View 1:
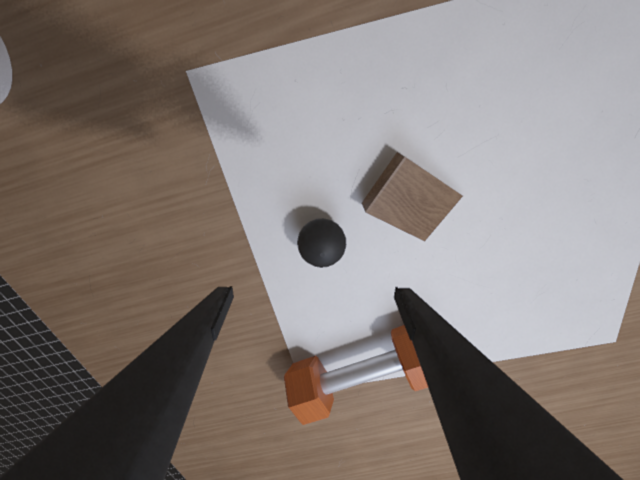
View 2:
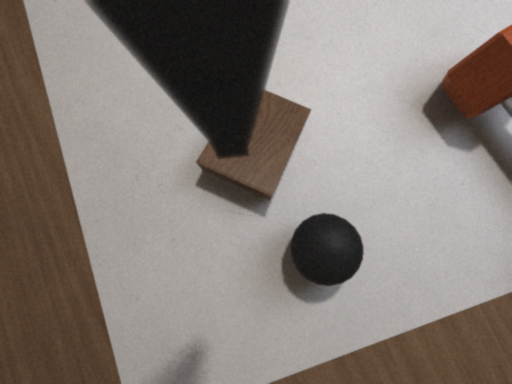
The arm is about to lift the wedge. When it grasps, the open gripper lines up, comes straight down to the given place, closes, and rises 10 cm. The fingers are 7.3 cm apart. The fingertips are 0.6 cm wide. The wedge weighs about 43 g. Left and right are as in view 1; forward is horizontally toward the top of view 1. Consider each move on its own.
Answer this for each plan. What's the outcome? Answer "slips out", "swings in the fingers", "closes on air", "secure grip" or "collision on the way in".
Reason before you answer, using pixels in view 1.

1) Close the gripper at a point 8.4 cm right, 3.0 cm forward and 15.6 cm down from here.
Open fingertips: [368, 158] and [449, 159]
Their height above the table: 1.5 cm
Way in: clear.
The fingers overlap it by 1.1 cm from their tips.
They meet a corner or a slope.
That's too steep for friction to hold.
Answer: slips out

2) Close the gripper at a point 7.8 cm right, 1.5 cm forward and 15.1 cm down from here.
Open fingertips: [361, 176] and [442, 177]
Their height above the table: 1.9 cm
Way in: clear.
The fingers overlap it by 0.7 cm from their tips.
They meet a corner or a slope.
That's too steep for friction to hold.
Answer: slips out
